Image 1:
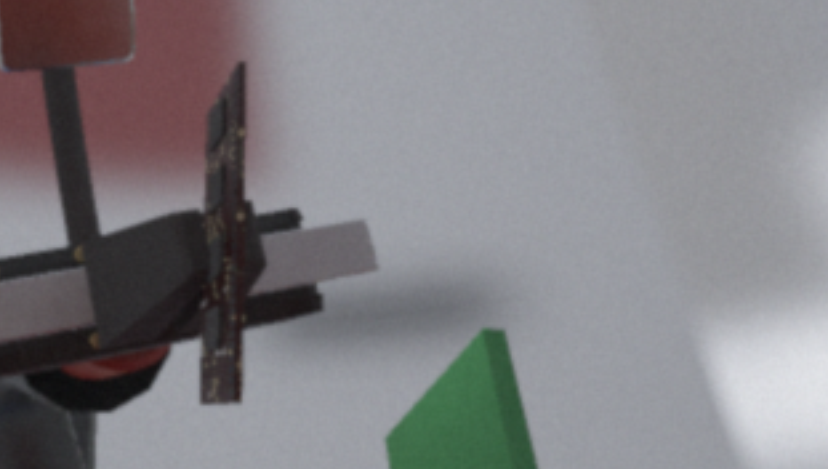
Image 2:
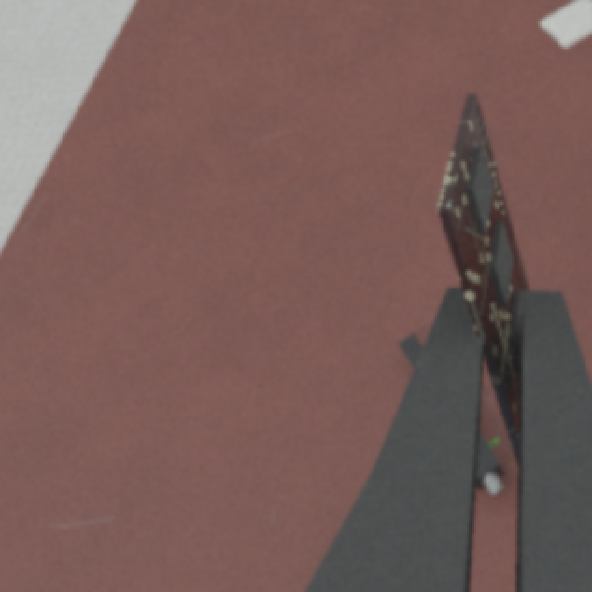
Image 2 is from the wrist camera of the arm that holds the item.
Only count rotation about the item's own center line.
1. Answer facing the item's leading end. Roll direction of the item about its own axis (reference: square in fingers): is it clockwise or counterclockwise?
Clockwise
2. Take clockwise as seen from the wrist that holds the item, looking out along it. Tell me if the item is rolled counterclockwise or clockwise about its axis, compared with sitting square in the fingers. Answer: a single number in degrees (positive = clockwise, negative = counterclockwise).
-14
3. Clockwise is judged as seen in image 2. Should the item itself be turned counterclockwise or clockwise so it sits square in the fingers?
Clockwise
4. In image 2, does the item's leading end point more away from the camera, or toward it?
Away
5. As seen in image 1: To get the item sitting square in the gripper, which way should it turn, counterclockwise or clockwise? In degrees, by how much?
14 deg counterclockwise
